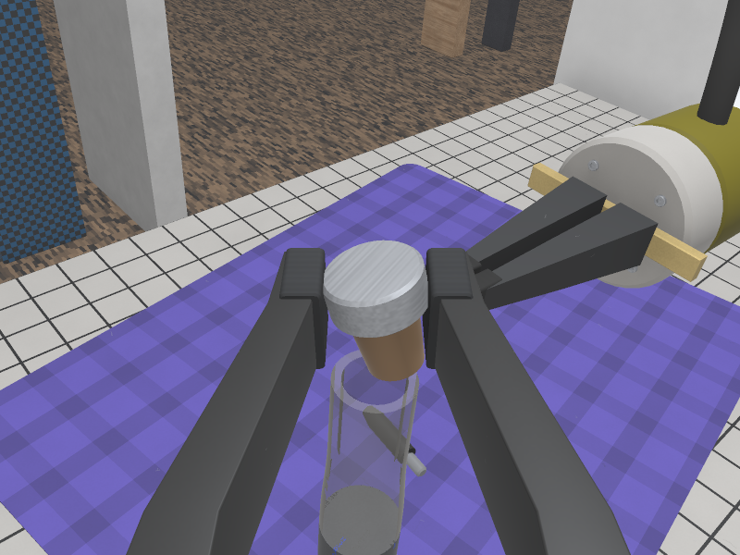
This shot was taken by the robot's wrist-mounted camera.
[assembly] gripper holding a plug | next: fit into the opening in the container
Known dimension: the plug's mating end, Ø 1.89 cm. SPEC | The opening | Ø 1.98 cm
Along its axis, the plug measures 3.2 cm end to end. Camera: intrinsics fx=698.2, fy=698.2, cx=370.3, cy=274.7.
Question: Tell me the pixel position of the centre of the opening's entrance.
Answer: [375, 379]
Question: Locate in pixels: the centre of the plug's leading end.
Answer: [395, 359]
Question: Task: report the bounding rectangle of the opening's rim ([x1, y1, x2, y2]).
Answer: [341, 355, 408, 404]
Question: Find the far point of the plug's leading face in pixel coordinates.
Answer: [397, 339]
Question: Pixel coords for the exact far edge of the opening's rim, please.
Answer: [378, 355]
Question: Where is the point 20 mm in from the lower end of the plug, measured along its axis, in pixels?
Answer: [380, 304]
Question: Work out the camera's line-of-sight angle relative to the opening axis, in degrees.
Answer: 44.0
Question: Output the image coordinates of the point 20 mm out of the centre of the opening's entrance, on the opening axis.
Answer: [380, 328]
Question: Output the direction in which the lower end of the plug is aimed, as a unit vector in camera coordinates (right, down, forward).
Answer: [0.22, 0.78, 0.59]
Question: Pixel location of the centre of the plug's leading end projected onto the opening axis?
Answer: [378, 344]
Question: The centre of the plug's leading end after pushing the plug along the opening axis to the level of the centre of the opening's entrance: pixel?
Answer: [391, 394]
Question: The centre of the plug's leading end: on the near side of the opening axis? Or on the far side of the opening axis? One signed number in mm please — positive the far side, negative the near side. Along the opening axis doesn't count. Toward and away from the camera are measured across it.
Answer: -5
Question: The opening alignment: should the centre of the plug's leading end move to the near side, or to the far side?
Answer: far side
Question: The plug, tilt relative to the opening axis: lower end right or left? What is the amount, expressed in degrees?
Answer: 16.5° right
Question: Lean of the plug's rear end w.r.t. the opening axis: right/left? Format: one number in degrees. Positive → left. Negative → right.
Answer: +16.5
